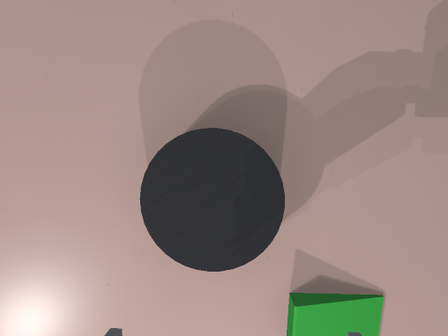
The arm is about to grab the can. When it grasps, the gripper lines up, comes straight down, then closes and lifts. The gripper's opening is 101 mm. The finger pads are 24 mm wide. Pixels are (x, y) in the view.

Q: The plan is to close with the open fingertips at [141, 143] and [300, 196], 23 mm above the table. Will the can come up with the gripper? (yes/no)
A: yes
